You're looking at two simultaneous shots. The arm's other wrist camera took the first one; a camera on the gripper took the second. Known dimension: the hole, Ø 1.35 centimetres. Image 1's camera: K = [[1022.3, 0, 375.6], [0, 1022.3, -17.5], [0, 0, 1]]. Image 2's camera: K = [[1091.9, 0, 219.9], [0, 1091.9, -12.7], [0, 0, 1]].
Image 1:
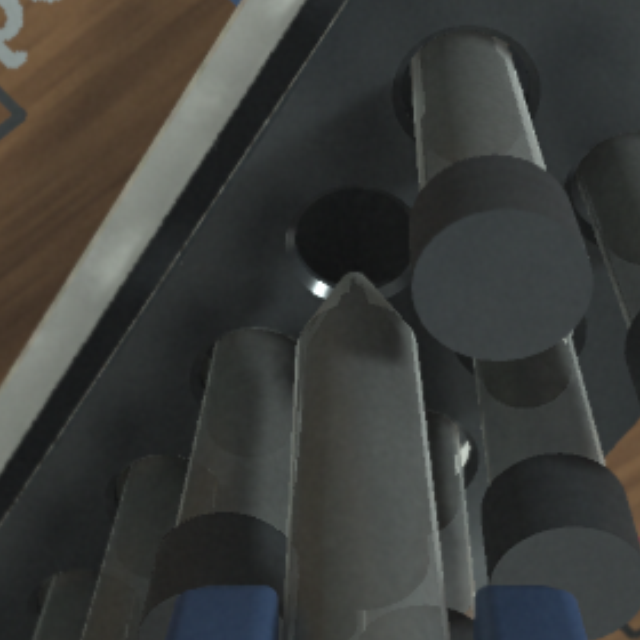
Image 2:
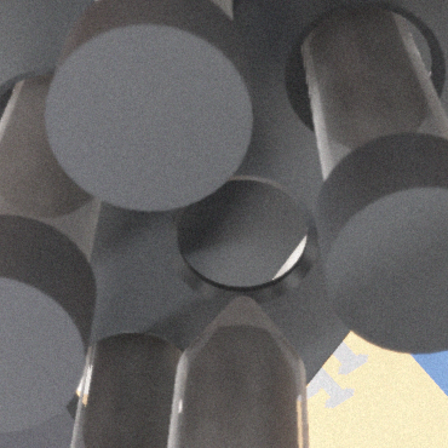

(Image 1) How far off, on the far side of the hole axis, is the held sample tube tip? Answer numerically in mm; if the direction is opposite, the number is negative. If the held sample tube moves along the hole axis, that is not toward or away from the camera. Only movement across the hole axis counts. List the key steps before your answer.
Image 1: tip at [354, 283], hole at [355, 246]
Image 2: tip at [243, 308], hole at [242, 242]
Let g be the gap along the axis, d the offset away from image 1's camera, and s the offset to the right in image 1
s ≈ 0.0 mm
In image 1 it looks 3.7 mm out along the axis: 0.57 g + 0.82 d = 3.7
In image 2 it looks 6.2 mm out along the axis: 0.55 g - 0.83 d - 0.06 s = 6.2
Solving: g = 8.8 mm, d = -1.6 mm
=> -1.6
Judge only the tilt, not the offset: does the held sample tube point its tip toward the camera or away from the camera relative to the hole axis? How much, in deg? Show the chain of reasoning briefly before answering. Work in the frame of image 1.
If it were straight, the held sample tube would be seen about 36° from end-on
It's seen about 37° from end-on
Its rear end leans 37 - 36 = 1° away from the camera, so its tip points toward the camera
=> Toward, 1°
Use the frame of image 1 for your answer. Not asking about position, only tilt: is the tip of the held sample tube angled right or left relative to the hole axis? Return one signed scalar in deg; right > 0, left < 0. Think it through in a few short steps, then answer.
Tip at [354, 283]
30 mm back along its center line: [362, 537]
If it were straight, that would be at [346, 532]
The difference has a component of 16.7 px right
At about 13.41 px/mm, that's 16.7 / 13.41 = 1.2 mm
Its rear end leans asin(1.2 / 30) = 2° that way, so its tip points left
=> -2
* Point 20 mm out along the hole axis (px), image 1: [351, 372]
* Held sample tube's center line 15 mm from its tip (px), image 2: [239, 418]
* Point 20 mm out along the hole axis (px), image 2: [247, 373]
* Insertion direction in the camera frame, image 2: [0.00, -0.34, 0.94]
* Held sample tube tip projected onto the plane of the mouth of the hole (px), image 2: [241, 255]
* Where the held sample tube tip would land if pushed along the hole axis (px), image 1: [355, 233]
